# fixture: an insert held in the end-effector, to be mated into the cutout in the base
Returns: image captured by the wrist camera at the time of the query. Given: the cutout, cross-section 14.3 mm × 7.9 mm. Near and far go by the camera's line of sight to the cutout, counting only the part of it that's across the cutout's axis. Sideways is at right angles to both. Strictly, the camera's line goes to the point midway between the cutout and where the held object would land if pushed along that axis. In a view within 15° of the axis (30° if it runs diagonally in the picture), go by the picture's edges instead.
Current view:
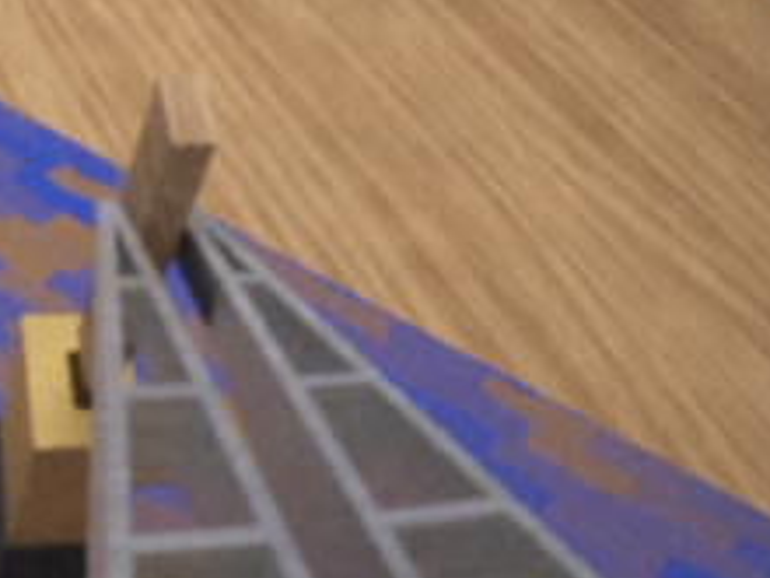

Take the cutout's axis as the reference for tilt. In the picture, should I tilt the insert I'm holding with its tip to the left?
No
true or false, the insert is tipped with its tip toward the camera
false
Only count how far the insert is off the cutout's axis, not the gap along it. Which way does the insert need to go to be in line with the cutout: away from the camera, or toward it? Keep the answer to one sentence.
It needs to go away from the camera.
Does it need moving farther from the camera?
Yes.
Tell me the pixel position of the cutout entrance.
(89, 379)
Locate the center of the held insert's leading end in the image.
(98, 356)
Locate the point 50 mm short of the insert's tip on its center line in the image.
(154, 203)
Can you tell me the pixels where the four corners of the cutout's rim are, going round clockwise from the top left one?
(65, 350), (104, 350), (113, 408), (73, 409)
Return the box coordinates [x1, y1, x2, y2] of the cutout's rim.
[65, 350, 113, 409]
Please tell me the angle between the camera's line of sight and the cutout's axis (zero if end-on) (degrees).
36.6°
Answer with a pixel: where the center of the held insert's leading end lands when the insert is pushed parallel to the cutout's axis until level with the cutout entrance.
(89, 386)
